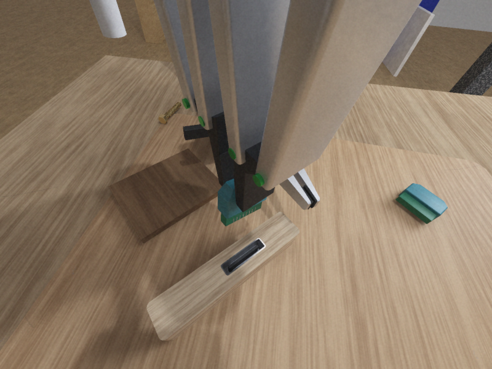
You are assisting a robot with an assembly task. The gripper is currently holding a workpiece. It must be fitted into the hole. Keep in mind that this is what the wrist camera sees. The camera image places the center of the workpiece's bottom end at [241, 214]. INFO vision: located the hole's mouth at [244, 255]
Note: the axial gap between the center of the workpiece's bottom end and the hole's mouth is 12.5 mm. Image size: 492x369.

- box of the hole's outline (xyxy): [221, 238, 265, 274]
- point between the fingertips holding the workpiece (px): [245, 187]
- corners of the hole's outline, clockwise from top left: [221, 265], [258, 238], [265, 246], [227, 274]
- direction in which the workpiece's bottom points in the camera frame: [-0.10, 0.78, 0.62]
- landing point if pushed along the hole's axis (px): [240, 223]
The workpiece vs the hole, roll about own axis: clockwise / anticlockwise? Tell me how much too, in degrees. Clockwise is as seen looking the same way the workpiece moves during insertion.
0 deg
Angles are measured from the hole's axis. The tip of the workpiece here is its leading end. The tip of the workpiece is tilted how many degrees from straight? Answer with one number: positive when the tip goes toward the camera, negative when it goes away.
+13°
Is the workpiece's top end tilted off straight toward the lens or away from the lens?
Away from the lens, 13 degrees.
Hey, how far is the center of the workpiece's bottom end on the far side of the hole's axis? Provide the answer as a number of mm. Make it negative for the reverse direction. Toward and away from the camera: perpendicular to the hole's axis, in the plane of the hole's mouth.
+23
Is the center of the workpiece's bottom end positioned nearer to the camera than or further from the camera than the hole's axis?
further
